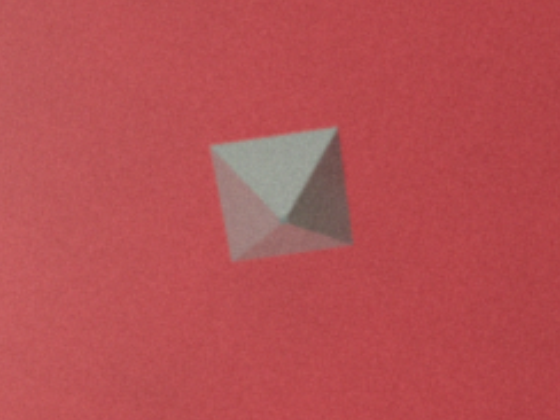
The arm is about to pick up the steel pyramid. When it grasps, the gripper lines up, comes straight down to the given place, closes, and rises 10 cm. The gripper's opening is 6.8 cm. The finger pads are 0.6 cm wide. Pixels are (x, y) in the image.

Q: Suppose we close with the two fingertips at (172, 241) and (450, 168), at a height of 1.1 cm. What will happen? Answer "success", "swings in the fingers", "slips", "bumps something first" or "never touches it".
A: slips
